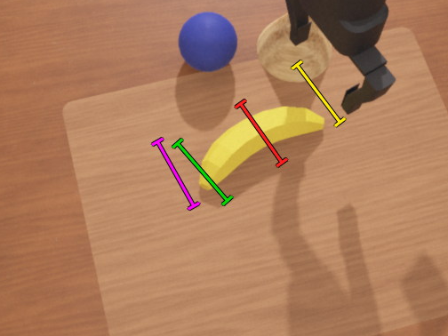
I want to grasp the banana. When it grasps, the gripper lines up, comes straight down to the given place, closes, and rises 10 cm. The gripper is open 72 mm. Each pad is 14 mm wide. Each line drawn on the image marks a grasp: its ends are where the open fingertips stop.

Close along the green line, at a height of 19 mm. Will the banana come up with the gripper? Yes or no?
No
